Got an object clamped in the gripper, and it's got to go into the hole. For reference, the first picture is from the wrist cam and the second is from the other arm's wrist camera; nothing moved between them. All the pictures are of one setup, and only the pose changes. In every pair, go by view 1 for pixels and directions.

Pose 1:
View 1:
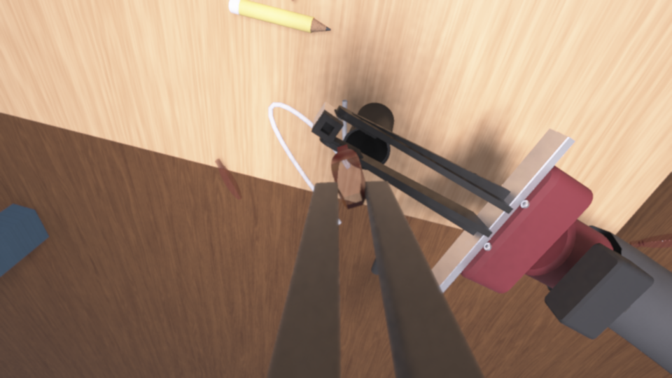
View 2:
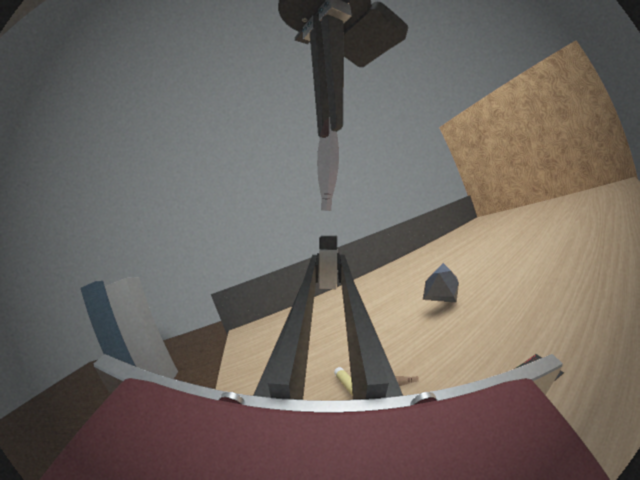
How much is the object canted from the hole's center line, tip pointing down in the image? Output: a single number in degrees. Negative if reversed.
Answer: 1.8
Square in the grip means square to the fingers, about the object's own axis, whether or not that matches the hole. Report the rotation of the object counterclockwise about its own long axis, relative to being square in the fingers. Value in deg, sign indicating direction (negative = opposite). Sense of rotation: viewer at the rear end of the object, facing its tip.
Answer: 15.7
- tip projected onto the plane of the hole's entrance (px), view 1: [342, 141]

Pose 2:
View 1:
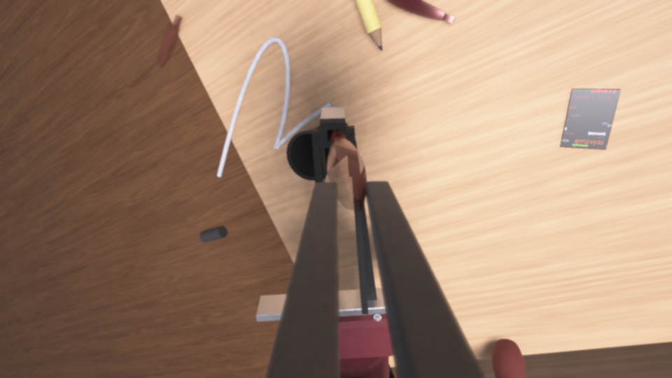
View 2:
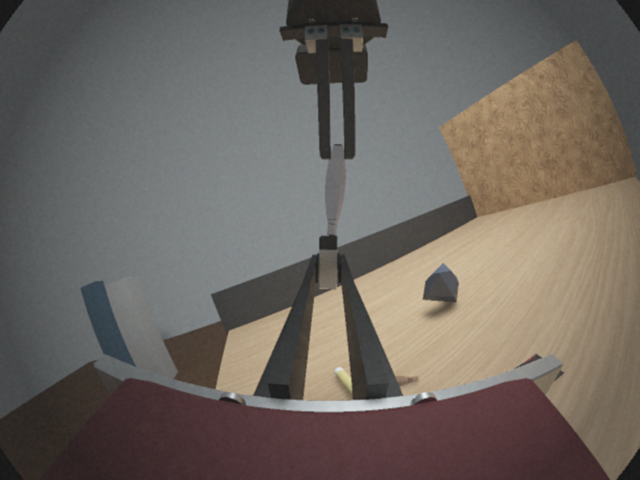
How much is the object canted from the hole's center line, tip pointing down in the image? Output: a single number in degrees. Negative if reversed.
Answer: -4.8
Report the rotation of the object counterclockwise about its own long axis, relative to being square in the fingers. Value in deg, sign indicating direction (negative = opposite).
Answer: -21.5
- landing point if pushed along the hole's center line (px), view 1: [337, 135]

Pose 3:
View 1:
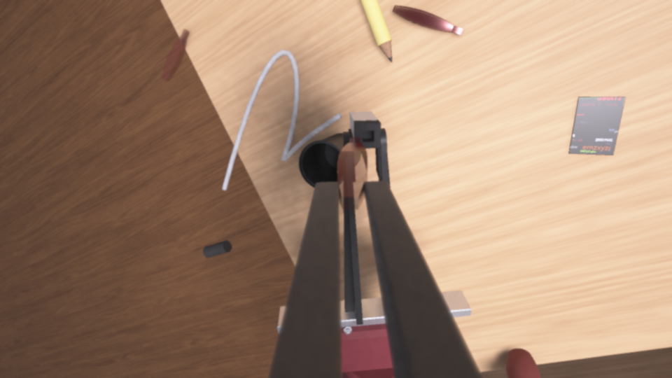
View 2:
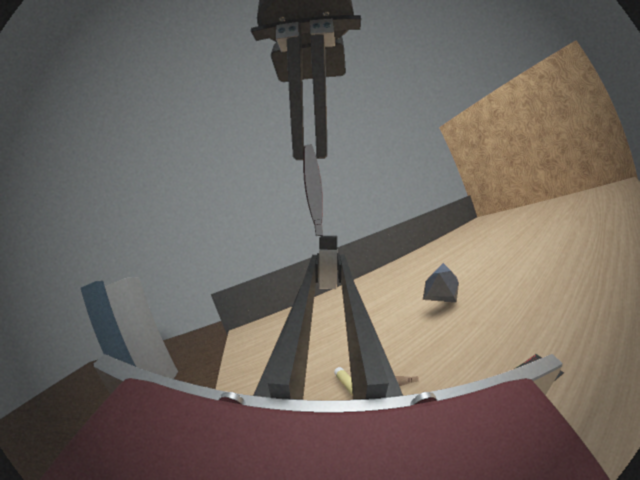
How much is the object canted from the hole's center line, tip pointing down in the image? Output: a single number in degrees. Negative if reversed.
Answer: -4.3
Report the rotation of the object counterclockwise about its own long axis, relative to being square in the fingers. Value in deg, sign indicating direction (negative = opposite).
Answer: 0.1
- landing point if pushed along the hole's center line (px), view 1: [355, 141]

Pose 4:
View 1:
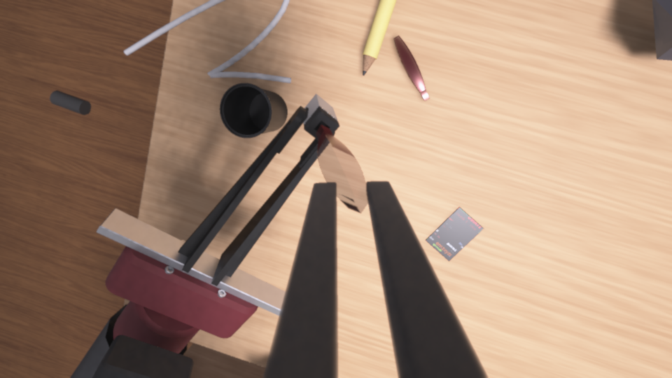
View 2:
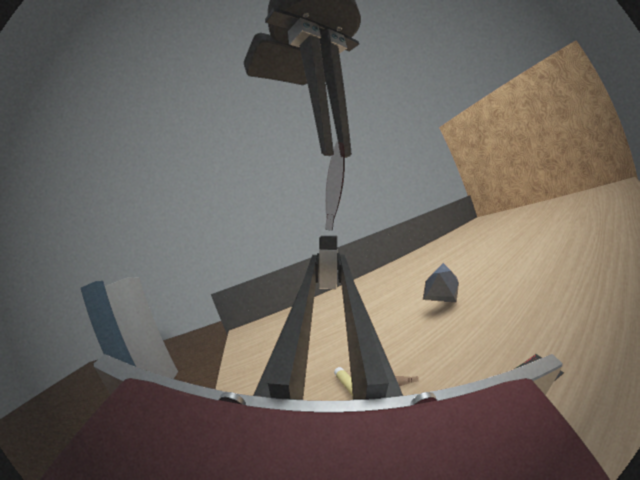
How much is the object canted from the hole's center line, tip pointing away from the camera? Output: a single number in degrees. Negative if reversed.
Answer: -5.2
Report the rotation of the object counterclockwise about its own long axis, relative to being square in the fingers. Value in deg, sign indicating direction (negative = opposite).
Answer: -32.6
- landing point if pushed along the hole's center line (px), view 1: [322, 128]

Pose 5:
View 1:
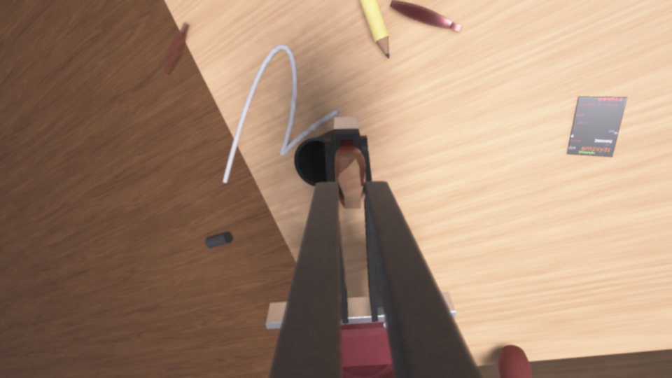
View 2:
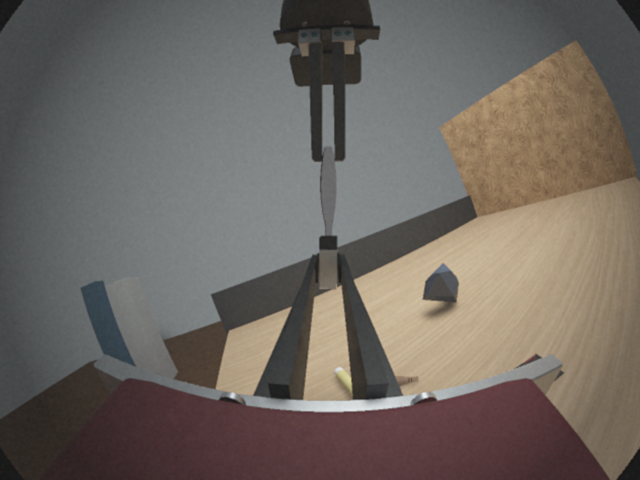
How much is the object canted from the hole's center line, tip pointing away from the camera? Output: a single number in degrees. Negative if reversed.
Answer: 0.0
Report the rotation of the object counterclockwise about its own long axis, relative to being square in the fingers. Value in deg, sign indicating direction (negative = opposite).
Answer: 0.0
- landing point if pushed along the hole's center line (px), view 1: [347, 145]
